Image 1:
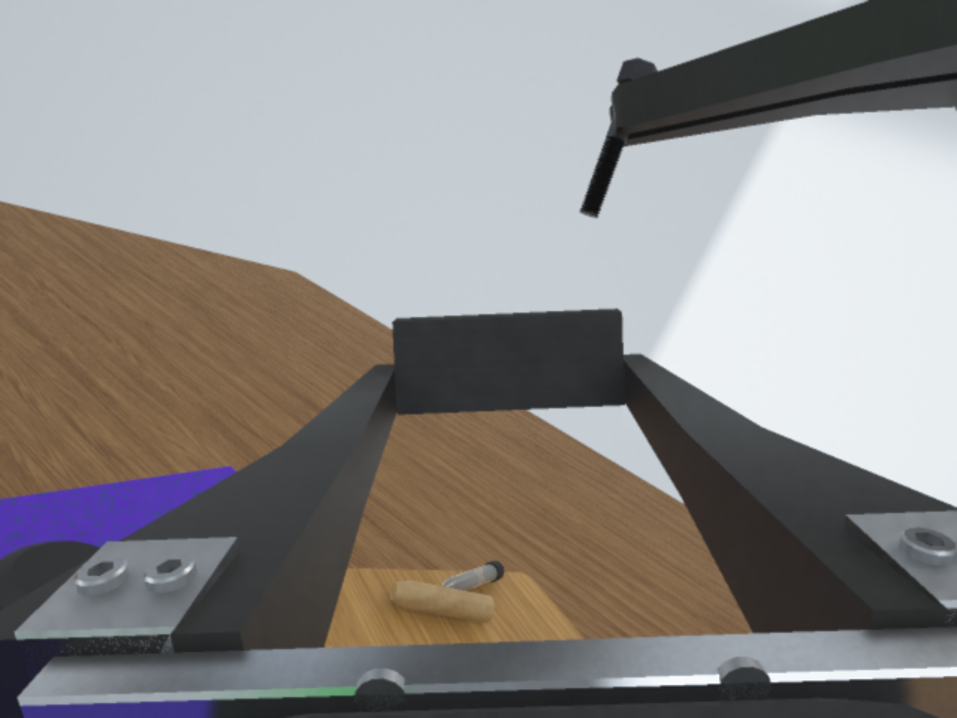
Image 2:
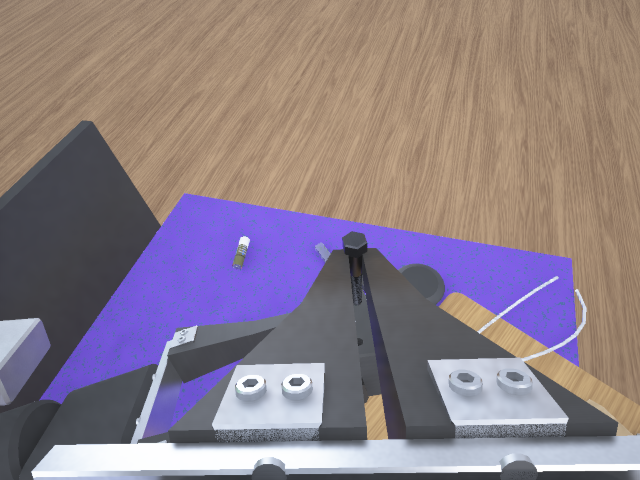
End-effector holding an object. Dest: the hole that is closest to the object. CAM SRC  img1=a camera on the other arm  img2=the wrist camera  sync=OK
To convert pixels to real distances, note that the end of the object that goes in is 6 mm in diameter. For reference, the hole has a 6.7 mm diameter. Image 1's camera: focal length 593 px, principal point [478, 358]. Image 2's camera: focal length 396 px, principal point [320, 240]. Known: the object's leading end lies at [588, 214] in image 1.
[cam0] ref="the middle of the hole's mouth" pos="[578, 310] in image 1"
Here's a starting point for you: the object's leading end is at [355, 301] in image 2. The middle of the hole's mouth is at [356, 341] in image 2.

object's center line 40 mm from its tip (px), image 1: [638, 76]
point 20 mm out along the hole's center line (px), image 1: [576, 241]
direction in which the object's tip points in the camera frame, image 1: [-0.32, 0.94, 0.13]
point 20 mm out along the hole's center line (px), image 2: [355, 309]
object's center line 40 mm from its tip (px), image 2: [354, 243]
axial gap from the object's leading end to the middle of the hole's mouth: 27.3 mm
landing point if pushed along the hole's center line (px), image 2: [357, 346]
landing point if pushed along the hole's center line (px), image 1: [591, 309]
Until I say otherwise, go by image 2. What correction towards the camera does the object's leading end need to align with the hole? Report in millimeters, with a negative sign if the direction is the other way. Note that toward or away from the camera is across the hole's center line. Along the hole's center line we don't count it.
-3.8
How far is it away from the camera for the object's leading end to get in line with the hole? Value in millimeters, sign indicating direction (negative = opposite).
3.8
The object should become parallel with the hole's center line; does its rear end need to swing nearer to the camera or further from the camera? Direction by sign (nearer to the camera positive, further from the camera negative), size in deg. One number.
-21.8
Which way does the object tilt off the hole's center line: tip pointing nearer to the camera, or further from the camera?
further
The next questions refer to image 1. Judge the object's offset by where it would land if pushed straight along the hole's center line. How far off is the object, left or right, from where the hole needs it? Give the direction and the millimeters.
3.8 mm right
